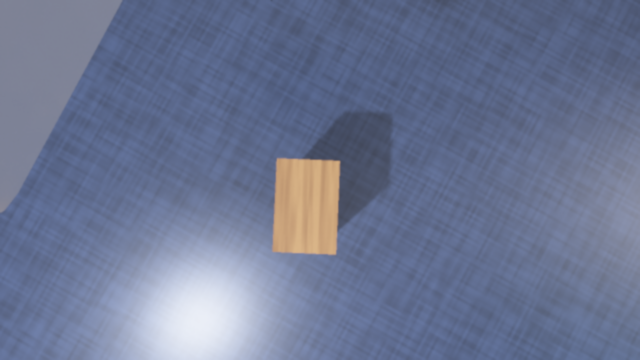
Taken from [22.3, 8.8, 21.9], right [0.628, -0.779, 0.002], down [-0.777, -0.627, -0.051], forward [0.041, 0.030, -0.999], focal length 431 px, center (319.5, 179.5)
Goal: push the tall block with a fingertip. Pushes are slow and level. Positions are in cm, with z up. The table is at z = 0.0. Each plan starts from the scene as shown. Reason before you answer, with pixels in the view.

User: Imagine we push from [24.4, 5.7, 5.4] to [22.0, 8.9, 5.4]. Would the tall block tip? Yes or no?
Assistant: Center of mass: [308, 205]
Path: [416, 208] to [312, 204]
The push is 5.4 cm up, and the edge of the base is 1.1 cm past the center of mass.
Tipping takes table friction over about 0.2, and most tables have more.
Answer: Yes

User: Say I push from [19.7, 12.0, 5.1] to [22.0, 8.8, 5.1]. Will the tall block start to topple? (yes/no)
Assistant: Center of mass: [308, 205]
Path: [212, 201] to [313, 205]
The push is 5.1 cm up, and the edge of the base is 1.1 cm past the center of mass.
Tipping takes table friction over about 0.2, and most tables have more.
Answer: yes
